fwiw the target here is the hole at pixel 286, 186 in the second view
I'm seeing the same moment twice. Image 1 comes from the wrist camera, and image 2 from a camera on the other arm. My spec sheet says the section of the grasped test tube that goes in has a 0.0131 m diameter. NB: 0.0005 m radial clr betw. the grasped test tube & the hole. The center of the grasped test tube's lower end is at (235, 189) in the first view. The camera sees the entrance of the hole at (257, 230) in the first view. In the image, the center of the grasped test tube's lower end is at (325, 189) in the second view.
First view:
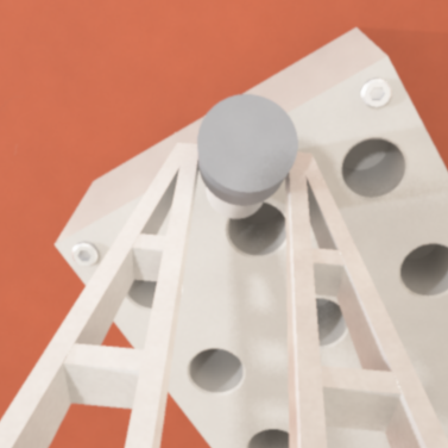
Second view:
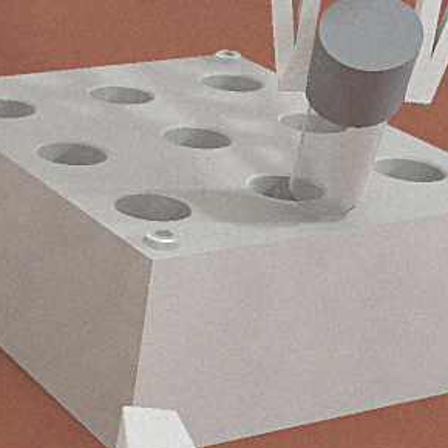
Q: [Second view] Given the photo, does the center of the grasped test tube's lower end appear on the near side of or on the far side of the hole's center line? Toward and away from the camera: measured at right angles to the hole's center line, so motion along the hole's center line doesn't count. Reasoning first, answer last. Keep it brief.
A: The second view: leading end at (325, 189), hole at (286, 186)
The first view: leading end at (235, 189), hole at (257, 230)
Let g be the gap along the axis, d the offset away from the second view's camera, and s the offset to the right in the second view
s ≈ 7.1 mm
In the second view it looks 0.4 mm out along the axis: 0.94 g + 0.34 d = 0.4
In the first view it looks -8.9 mm out along the axis: 0.45 g + 0.87 d - 0.2 s = -8.9
Solving: g = 4.3 mm, d = -10.8 mm
Answer: Near side
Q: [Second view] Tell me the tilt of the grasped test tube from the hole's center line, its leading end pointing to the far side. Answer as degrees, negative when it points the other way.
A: 33
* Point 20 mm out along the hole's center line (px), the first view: (259, 274)
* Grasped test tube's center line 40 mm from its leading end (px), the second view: (369, 34)
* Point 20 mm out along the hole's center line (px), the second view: (305, 82)
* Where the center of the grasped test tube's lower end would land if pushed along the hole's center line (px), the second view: (321, 211)
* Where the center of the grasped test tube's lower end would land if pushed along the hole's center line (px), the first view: (236, 182)
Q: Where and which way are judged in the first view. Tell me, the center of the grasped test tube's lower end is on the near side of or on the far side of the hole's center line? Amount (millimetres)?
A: Near side, 12.0 mm
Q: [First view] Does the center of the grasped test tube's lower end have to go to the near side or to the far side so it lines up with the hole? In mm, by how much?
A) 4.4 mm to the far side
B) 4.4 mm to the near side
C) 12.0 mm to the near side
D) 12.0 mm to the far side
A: D
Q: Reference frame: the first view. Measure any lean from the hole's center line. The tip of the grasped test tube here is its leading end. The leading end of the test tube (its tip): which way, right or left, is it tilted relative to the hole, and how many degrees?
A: Left, 4°
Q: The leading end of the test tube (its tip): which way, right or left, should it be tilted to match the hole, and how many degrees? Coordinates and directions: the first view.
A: Right, 4°
